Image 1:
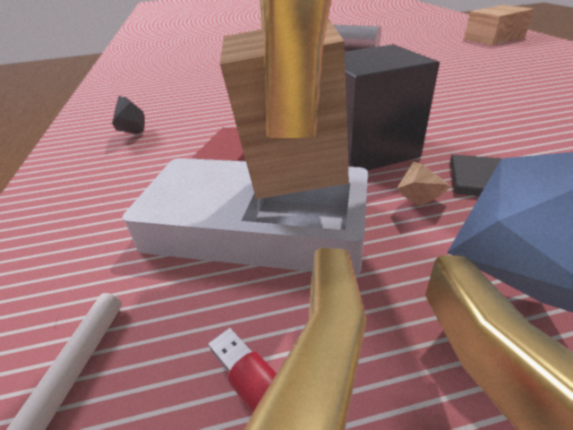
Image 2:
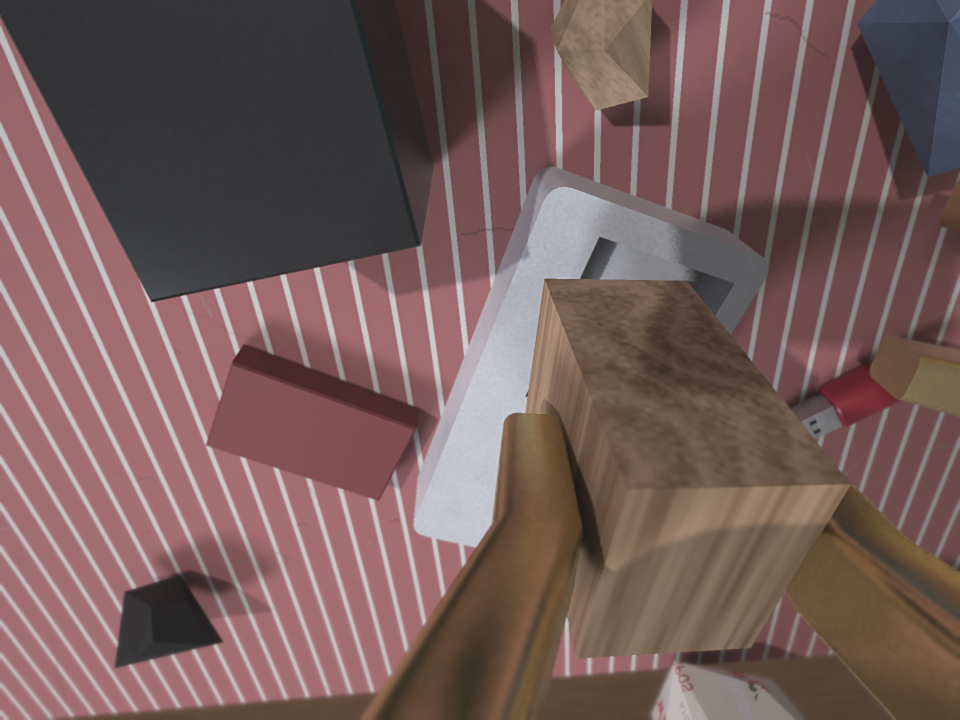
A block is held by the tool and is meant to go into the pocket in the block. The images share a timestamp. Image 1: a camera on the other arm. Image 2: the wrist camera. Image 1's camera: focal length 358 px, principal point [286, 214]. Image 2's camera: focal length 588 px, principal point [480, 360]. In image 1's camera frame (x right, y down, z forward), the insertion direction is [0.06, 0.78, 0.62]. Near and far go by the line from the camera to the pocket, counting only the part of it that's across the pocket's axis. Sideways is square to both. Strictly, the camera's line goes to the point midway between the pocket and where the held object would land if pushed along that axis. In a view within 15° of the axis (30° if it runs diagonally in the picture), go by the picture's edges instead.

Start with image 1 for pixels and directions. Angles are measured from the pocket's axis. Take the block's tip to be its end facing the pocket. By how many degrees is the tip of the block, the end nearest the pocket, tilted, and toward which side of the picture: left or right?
5° to the right
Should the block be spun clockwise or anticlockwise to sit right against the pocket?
clockwise
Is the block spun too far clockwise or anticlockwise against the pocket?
anticlockwise
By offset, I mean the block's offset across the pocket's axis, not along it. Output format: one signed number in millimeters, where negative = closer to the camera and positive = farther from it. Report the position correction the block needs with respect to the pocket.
-8.2
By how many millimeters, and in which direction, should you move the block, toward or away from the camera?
8.2 mm toward the camera
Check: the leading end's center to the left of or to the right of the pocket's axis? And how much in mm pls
0.3 mm right
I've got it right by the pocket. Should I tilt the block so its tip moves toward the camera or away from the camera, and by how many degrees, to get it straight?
Tip toward the camera, 4°
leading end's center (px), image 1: [298, 170]
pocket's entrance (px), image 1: [298, 200]
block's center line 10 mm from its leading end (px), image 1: [295, 150]
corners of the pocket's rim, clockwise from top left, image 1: [261, 177], [350, 182], [345, 229], [240, 221]
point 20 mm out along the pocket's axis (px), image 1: [296, 158]
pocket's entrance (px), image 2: [624, 342]
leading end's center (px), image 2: [598, 358]
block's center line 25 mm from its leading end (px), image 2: [635, 441]
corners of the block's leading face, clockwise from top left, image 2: [544, 278], [686, 280], [643, 424], [523, 426]
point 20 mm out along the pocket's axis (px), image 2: [650, 391]
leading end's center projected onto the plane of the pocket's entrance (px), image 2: [589, 337]
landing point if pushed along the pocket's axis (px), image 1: [299, 189]
